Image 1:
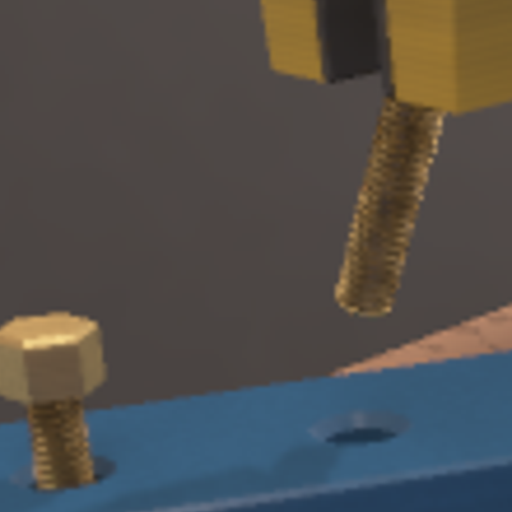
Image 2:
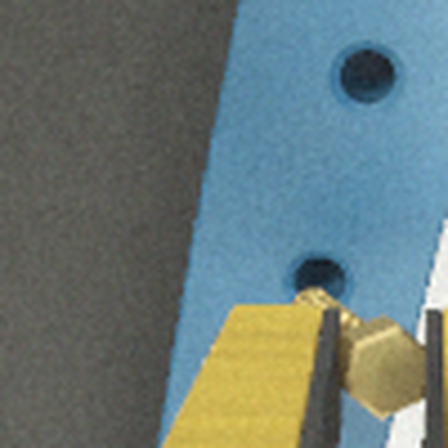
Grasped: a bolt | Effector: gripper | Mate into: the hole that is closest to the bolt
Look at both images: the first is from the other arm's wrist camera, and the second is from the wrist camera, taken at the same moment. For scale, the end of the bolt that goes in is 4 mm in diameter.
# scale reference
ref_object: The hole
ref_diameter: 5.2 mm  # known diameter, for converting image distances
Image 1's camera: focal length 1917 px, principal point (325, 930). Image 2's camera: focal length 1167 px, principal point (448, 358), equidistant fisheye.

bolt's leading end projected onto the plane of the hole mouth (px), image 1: (369, 425)
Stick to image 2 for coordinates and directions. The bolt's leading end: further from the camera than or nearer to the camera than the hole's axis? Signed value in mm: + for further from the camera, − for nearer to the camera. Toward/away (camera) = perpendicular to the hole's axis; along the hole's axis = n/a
-0.7
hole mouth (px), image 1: (360, 427)
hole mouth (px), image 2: (319, 284)
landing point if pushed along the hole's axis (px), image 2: (319, 278)
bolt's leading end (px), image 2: (311, 309)
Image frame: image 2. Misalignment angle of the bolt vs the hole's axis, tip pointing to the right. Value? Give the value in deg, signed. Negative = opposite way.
-17.0
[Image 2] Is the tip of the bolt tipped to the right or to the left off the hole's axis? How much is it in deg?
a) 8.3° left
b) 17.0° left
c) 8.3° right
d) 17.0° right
b
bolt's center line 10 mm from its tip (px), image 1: (399, 160)
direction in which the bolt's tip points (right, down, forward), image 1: [-0.22, 0.67, 0.71]
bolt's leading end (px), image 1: (362, 303)
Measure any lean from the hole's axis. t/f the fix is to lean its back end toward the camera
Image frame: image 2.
false
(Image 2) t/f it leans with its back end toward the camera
true
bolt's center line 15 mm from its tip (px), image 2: (359, 347)
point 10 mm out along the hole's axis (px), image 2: (309, 323)
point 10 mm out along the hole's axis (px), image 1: (351, 279)
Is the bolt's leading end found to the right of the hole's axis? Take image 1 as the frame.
yes
